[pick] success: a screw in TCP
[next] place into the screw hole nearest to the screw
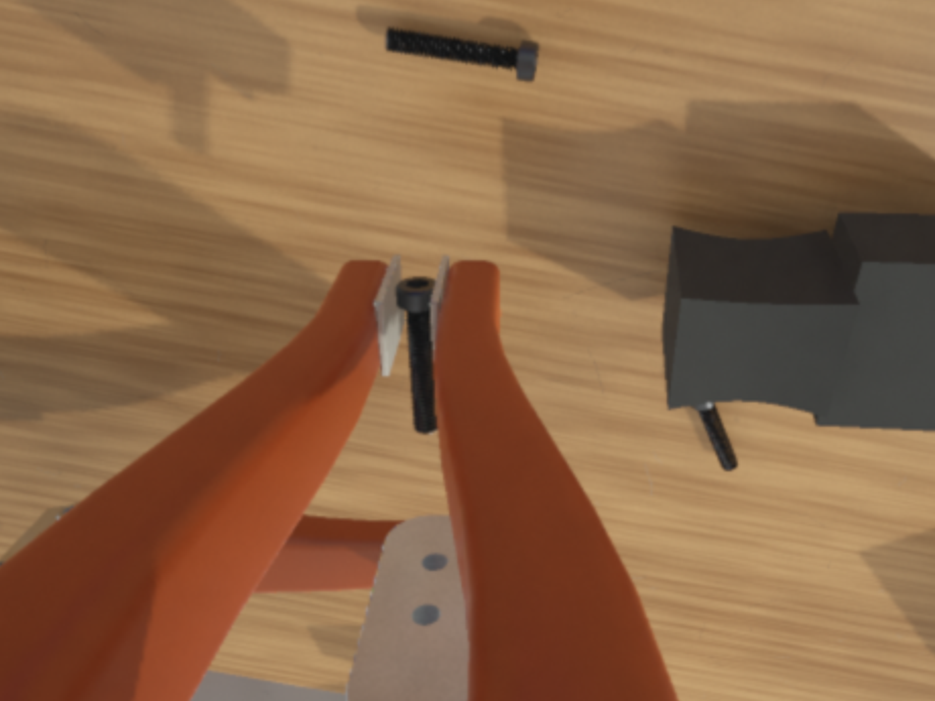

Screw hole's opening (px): [434, 561]
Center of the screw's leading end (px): [426, 427]
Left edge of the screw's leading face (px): [413, 428]
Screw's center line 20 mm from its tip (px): [419, 308]
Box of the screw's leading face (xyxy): [413, 420, 439, 434]
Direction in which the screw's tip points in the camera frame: [0.00, 0.90, 0.43]
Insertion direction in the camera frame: [0.01, 0.93, 0.36]
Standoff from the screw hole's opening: 25.1 mm
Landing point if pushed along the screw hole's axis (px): [434, 561]
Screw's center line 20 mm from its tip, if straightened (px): [418, 304]
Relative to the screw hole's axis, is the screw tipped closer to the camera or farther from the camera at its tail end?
Closer
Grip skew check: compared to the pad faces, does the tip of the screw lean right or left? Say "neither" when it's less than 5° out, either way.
neither
